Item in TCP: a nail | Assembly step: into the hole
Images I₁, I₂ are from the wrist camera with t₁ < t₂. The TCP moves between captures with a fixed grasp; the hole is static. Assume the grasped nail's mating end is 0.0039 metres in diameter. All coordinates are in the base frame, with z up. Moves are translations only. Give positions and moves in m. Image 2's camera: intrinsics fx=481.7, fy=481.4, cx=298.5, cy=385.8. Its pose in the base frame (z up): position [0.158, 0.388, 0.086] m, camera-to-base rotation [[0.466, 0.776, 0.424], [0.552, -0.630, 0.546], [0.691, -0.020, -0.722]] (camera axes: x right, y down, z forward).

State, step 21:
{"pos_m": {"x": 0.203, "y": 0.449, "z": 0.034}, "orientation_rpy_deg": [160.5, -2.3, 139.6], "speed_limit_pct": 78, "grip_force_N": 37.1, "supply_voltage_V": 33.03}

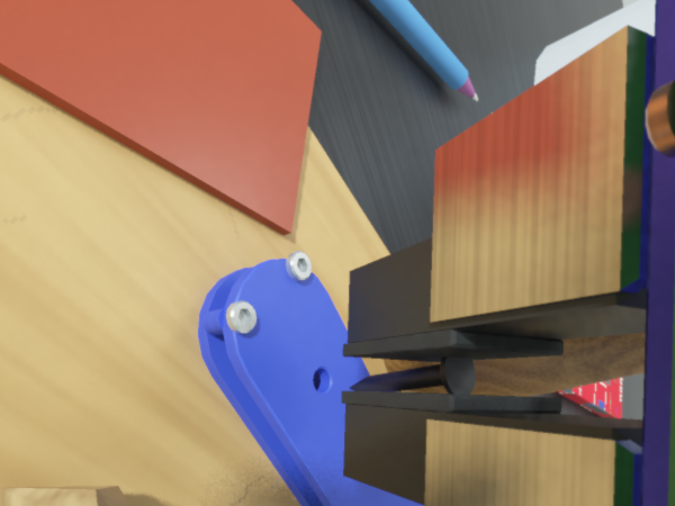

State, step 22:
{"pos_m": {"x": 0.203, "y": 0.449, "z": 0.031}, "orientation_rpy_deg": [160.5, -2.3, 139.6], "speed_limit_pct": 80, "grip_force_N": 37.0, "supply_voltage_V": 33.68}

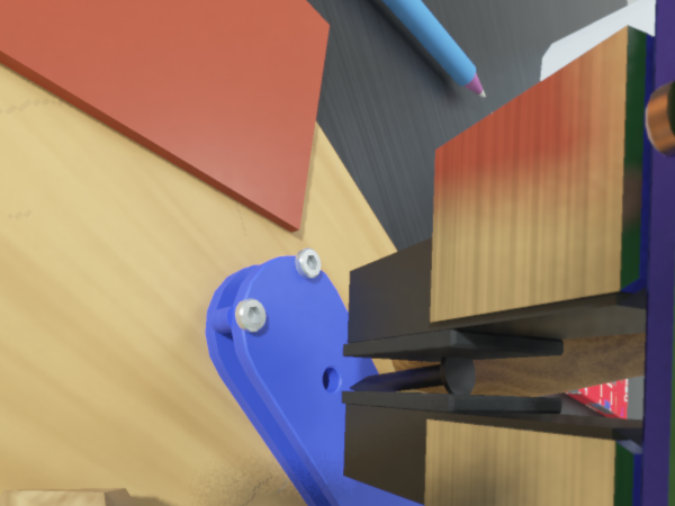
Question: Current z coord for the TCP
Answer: 0.031 m
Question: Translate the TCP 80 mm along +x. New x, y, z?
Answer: {"x": 0.283, "y": 0.449, "z": 0.031}
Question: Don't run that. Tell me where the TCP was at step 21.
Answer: {"x": 0.203, "y": 0.449, "z": 0.034}
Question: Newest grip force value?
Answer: 37.0 N
